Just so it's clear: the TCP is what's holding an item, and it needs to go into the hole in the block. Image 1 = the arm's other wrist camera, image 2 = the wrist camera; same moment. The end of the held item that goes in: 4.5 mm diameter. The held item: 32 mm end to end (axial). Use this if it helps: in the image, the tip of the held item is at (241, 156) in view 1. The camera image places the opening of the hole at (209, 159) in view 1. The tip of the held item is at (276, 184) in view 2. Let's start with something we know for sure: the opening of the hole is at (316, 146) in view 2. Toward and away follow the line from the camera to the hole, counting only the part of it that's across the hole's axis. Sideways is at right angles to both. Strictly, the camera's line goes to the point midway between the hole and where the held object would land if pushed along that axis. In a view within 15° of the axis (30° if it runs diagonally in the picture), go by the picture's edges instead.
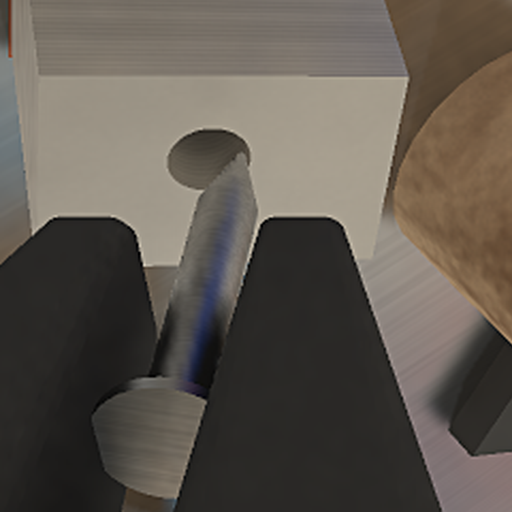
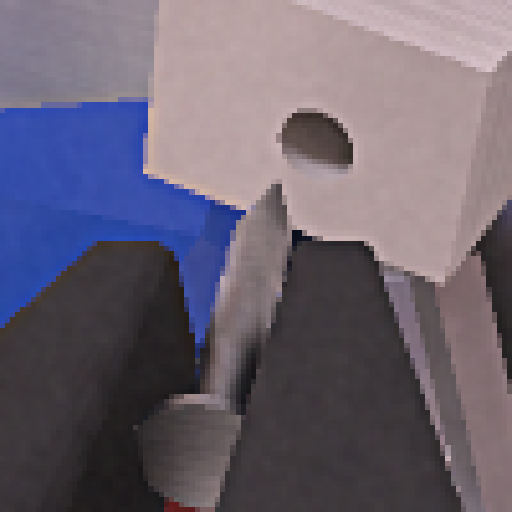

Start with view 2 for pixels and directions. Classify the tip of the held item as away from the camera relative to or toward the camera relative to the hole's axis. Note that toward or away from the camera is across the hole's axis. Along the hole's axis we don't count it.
Away
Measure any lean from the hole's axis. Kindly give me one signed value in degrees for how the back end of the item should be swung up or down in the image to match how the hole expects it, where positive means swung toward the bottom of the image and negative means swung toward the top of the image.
-17°
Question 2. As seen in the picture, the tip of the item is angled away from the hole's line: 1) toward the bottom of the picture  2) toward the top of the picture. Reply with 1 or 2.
2
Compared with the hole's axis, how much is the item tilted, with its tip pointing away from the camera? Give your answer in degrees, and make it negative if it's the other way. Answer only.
+5
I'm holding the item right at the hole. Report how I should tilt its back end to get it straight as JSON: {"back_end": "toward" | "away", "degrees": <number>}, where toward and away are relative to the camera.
{"back_end": "away", "degrees": 5}
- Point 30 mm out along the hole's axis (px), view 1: (270, 453)
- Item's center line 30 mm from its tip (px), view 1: (171, 425)
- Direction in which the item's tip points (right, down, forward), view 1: [0.00, -0.66, 0.75]
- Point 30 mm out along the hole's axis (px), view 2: (130, 331)
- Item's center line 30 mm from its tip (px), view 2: (210, 440)
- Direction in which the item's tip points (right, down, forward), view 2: [0.00, -0.66, 0.75]
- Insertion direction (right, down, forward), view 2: [0.28, -0.52, 0.81]
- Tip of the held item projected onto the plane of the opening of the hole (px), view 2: (291, 169)
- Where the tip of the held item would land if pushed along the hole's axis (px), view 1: (235, 131)
